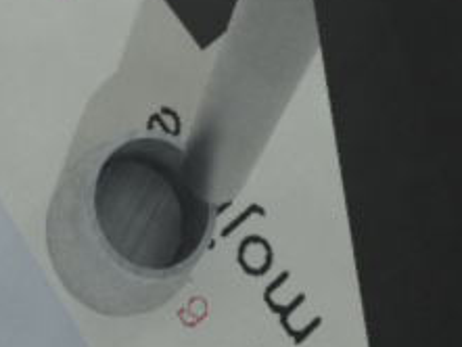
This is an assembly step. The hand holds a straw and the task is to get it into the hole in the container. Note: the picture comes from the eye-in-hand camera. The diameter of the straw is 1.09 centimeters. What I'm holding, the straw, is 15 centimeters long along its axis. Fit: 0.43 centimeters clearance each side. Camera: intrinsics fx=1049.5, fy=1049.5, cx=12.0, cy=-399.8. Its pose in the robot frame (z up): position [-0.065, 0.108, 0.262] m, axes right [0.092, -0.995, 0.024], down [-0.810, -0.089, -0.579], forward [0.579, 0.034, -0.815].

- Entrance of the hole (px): (151, 201)
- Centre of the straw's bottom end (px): (213, 167)
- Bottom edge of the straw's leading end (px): (217, 203)
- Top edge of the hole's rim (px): (147, 137)
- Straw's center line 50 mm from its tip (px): (265, 51)
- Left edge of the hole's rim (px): (94, 201)
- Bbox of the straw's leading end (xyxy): [180, 131, 246, 203]
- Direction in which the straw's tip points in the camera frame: [0.00, 0.69, 0.72]
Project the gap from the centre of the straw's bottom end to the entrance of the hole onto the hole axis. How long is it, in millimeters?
Unclear from nearly end-on: roughly 1 to 22 mm. A look from the side would help.
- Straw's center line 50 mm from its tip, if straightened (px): (284, 112)
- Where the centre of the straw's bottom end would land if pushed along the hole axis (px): (204, 174)
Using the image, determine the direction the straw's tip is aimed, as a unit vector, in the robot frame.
[-0.14, -0.04, -0.99]
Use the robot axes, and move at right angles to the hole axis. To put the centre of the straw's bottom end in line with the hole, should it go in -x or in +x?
-x
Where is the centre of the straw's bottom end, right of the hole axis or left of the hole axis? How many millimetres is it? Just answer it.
Right, 9.4 mm
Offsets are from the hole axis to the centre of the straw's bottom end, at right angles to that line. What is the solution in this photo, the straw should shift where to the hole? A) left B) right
A
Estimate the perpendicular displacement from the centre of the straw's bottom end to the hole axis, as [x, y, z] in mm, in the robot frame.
[-4.9, 8.9, 0.0]
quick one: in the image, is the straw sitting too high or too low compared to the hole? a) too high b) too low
a
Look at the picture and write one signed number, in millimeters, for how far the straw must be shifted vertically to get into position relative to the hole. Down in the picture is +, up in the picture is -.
+4.1 mm
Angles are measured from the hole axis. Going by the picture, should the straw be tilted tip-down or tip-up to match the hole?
tip-up
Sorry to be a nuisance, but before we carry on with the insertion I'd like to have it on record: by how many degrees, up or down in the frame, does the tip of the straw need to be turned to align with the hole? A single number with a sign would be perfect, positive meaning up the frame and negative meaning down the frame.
+8°
